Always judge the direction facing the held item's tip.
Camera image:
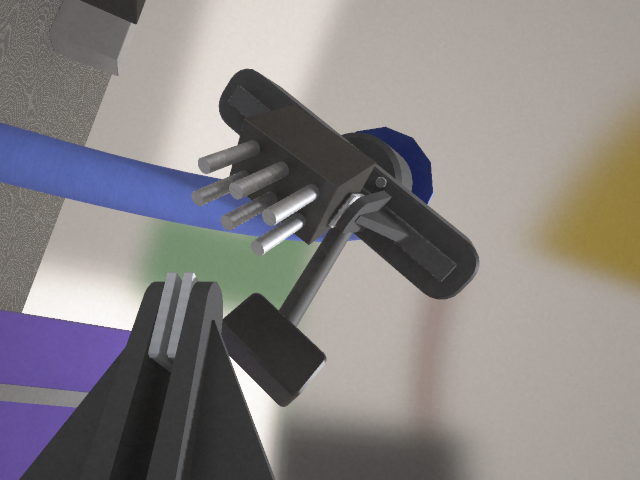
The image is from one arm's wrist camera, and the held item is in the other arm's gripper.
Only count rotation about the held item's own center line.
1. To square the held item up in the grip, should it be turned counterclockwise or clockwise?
Clockwise
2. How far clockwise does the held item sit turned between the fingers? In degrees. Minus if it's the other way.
-4
